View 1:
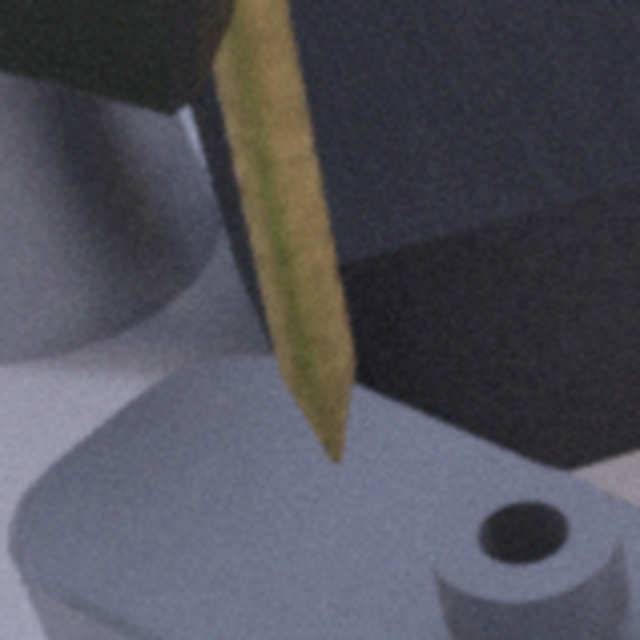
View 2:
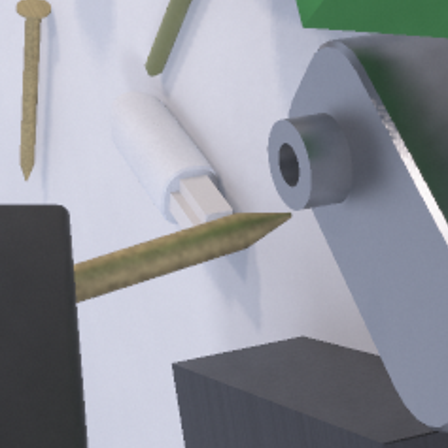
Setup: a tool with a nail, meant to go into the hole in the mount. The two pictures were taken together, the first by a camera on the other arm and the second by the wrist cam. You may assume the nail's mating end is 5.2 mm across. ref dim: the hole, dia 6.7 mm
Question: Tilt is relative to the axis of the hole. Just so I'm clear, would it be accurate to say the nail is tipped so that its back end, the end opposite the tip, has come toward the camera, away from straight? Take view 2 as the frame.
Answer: No

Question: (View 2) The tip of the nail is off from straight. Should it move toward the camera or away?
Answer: away

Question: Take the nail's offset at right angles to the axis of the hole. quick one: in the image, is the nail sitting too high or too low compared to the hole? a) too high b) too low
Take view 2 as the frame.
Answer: b

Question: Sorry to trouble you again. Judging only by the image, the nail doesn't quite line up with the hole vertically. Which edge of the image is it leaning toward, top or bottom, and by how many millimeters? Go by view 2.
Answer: Bottom, 7 mm

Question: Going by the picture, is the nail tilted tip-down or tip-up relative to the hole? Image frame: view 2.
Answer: tip-up

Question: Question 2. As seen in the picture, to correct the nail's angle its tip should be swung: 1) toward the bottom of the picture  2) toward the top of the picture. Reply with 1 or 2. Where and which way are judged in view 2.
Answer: 1

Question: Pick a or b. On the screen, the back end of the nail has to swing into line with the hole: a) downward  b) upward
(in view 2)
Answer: b

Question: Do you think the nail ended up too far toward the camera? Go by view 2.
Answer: Yes
